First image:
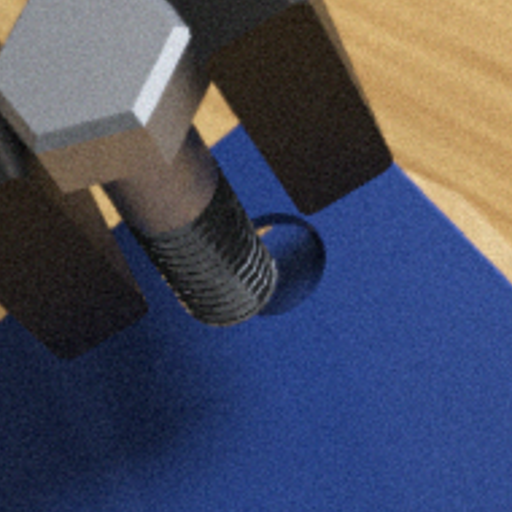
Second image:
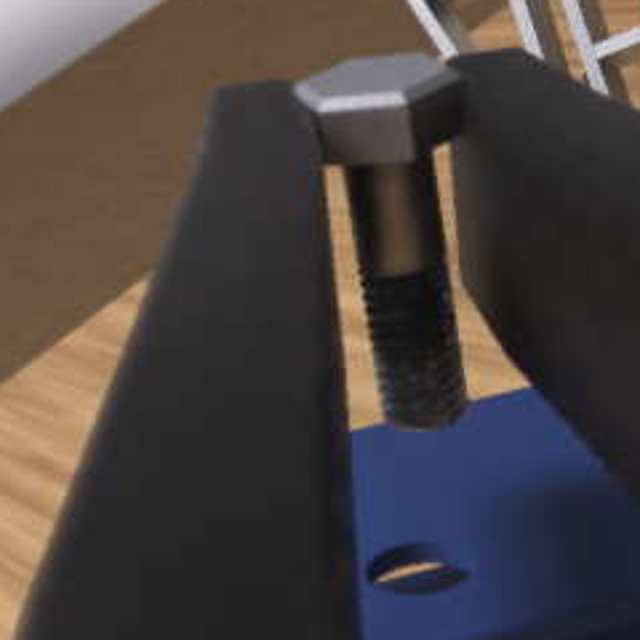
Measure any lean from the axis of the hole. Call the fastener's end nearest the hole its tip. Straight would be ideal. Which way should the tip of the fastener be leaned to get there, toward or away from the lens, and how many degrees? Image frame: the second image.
Toward the lens, 4°
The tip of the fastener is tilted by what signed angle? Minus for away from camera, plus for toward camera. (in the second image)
-4°
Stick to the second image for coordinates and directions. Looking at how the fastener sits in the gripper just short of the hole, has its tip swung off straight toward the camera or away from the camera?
Its tip has swung 4° away from the camera.
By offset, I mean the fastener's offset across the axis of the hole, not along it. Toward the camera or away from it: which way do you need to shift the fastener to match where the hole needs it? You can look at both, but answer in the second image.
Toward
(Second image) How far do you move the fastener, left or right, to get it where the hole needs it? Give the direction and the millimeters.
2.3 mm left
